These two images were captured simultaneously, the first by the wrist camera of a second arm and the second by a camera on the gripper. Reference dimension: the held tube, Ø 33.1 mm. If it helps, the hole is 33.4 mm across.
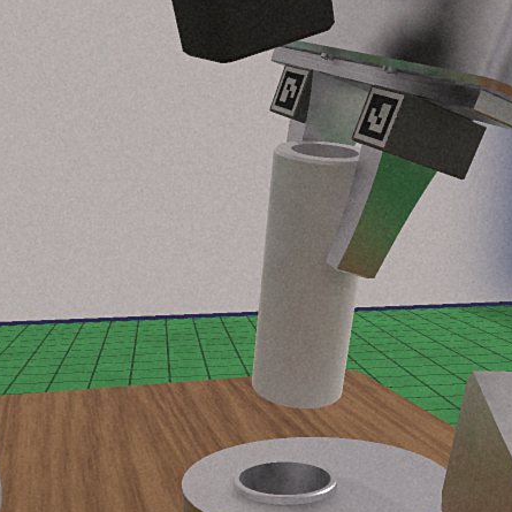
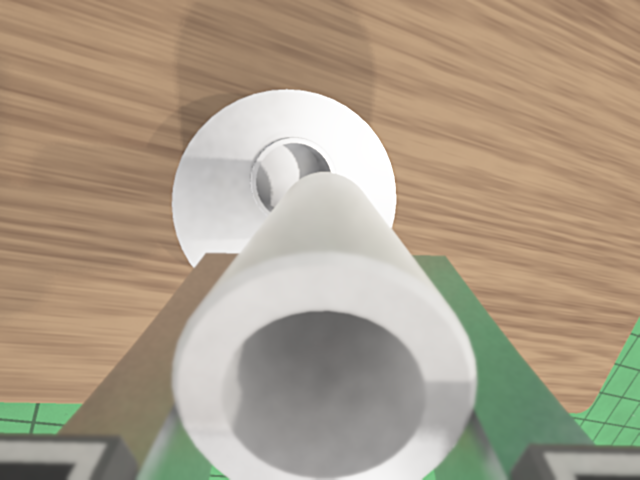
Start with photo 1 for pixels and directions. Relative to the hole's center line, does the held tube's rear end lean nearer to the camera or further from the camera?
nearer
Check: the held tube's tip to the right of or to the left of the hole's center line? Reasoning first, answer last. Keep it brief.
Tip at (296, 385), hole at (284, 477)
Gap along the axis ≈ 32.1 mm
Pushed straight in, it lands at (297, 469)
Its miss has a component of 13.1 px to the right
Scale that way ≈ 2.72 px/mm
Offset = 13.1 / 2.72 = 4.8 mm
So: right
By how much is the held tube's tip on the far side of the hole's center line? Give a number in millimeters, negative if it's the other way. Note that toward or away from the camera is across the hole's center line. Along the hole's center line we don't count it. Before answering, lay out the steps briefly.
Photo 1: tip at (296, 385), hole at (284, 477)
Photo 2: tip at (325, 219), hole at (295, 182)
Let g be the gap along the axis, d the offset away from photo 1's camera, and s the offset to the right in photo 1
s ≈ 4.8 mm
In photo 1 it looks 33.1 mm out along the axis: 0.94 g + 0.35 d = 33.1
In photo 2 it looks 16.1 mm out along the axis: 0.22 g + 0.96 d + 0.16 s = 16.1
Solving: g = 32.0 mm, d = 8.6 mm
So: 8.6
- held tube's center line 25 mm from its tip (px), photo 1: (304, 323)
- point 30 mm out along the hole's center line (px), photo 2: (310, 195)
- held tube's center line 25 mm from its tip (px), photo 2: (325, 239)
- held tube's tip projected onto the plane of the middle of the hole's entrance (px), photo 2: (306, 201)
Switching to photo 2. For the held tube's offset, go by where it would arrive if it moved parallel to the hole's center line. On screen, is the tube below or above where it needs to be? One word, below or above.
below
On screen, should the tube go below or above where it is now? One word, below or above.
above
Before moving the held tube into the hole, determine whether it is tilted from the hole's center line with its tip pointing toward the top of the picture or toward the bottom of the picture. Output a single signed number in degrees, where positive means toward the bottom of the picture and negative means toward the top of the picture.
1
